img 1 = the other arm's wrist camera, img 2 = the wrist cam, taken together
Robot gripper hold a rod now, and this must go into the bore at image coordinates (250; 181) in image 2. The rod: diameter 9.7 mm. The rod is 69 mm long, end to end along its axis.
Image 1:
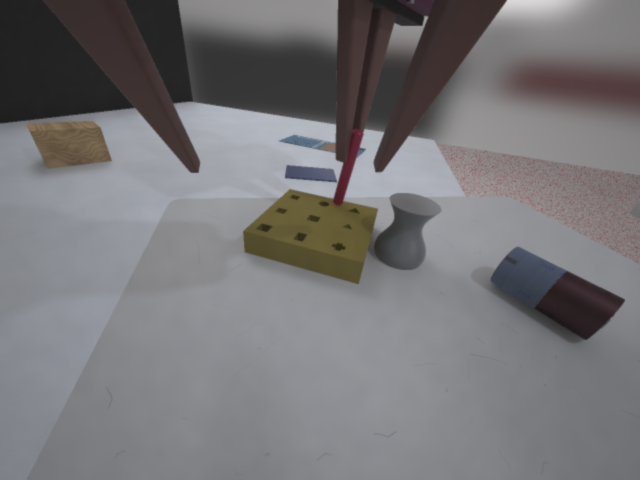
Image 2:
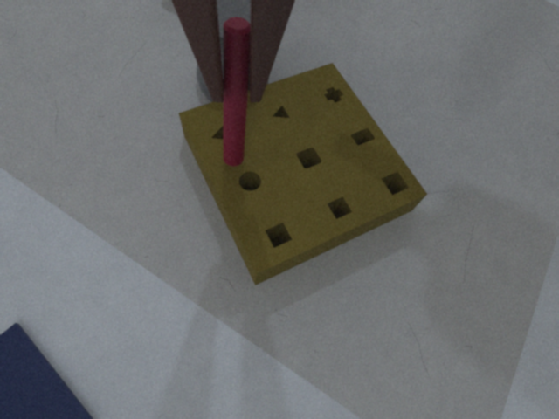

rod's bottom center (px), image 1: [337, 203]
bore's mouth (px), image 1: [323, 203]
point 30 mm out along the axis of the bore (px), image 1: [327, 173]
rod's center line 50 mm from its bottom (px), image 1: [351, 153]
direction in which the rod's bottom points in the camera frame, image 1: [-0.19, 0.73, 0.66]
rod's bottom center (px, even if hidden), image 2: [233, 160]
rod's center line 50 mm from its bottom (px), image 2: [236, 71]
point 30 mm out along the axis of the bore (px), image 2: [250, 145]
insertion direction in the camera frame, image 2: [-0.08, 0.44, 0.90]
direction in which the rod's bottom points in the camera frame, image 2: [-0.12, 0.58, 0.81]
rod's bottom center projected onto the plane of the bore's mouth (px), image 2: [233, 162]
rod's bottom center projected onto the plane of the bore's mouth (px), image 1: [337, 205]

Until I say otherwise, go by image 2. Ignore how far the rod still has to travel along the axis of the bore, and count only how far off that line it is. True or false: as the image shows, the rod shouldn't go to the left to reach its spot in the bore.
True

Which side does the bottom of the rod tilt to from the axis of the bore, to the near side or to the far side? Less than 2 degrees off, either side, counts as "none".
near side

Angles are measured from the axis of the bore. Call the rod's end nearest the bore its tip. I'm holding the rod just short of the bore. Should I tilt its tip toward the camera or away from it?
Away from the camera.

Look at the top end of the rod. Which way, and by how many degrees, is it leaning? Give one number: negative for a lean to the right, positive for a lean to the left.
-3°

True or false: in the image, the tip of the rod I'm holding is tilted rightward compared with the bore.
False

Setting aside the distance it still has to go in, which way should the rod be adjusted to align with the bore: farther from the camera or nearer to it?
Nearer

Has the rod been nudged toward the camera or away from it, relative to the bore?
Away from it
